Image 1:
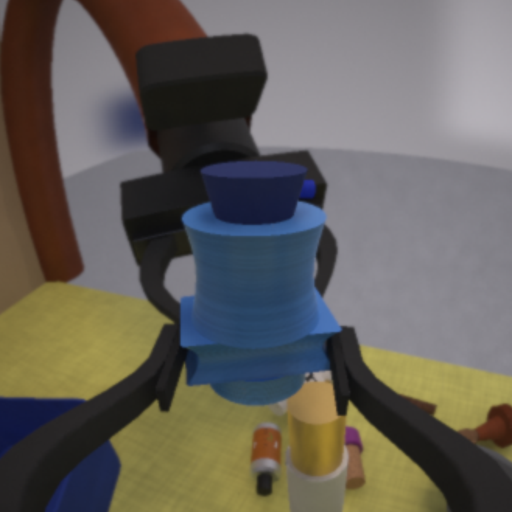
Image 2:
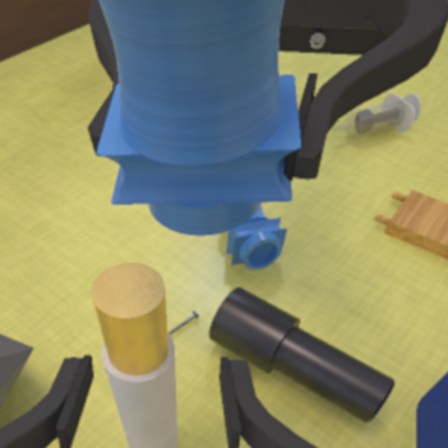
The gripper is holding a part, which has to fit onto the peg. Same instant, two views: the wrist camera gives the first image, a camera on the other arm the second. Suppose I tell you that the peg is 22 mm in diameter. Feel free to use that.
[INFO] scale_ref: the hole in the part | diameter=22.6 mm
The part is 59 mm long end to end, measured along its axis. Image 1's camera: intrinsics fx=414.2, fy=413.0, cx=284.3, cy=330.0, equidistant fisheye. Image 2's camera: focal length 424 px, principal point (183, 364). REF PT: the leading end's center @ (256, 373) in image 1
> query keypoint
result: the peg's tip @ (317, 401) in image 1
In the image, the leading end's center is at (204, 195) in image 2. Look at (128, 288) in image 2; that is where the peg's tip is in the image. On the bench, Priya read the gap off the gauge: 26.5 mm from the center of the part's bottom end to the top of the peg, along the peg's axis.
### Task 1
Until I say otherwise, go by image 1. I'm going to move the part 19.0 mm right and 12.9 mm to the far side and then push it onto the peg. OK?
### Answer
No. Tilt the part's upper end 4° left and 4° to the near side, pivoting on its leading end. Then make that move, and guide it straight on.
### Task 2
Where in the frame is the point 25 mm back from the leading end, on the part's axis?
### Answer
(255, 298)
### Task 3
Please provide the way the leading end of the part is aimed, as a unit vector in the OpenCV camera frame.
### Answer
[-0.02, 0.85, 0.53]
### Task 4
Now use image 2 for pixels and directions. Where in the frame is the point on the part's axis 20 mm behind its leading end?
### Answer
(200, 116)
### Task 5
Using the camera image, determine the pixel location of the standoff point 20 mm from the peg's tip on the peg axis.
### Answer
(119, 235)
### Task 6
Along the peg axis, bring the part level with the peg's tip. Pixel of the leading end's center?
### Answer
(200, 270)
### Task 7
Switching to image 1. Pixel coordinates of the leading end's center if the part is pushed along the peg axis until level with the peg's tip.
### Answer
(264, 431)
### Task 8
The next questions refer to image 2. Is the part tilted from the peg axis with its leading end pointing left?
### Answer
no
